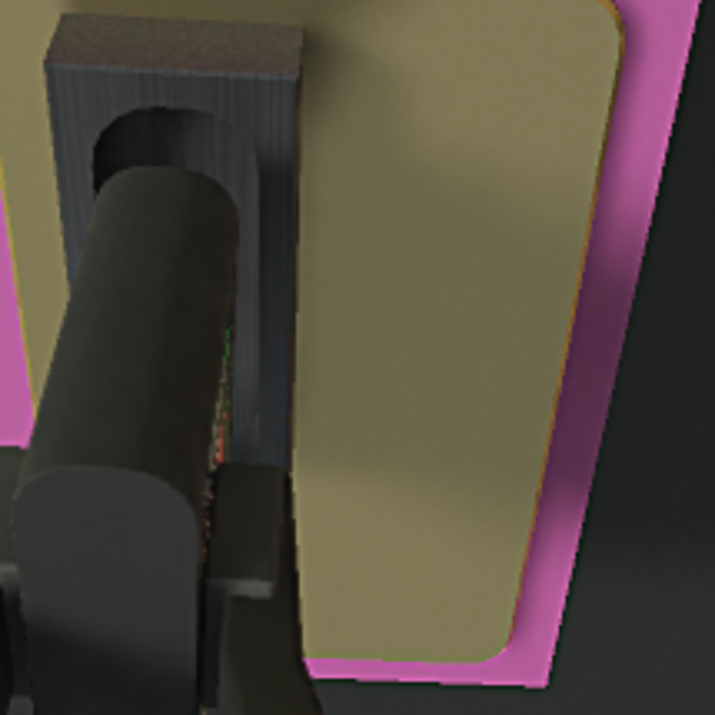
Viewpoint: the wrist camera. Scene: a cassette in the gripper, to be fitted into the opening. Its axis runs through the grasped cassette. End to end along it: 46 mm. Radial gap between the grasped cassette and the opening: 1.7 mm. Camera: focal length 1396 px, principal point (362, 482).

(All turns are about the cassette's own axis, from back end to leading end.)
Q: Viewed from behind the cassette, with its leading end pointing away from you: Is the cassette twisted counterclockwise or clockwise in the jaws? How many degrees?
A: 0°
